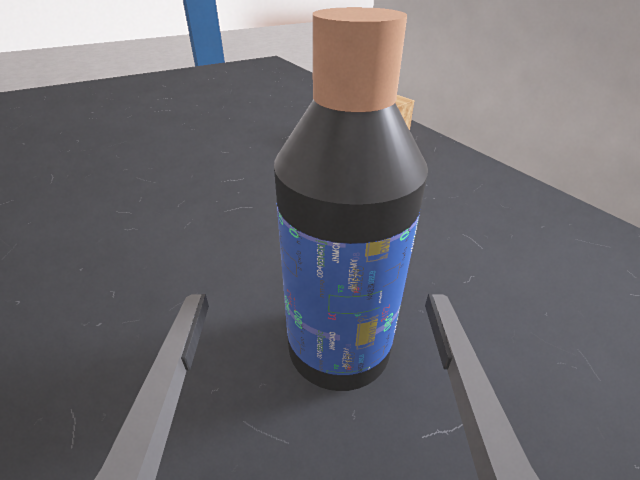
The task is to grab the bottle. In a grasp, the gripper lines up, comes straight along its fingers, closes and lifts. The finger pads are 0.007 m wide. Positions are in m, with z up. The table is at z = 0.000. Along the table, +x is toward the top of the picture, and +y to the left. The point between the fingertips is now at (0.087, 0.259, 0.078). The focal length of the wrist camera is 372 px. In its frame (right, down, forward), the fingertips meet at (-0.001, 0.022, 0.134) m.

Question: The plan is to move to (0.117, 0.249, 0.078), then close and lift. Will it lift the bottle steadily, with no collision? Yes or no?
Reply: Yes
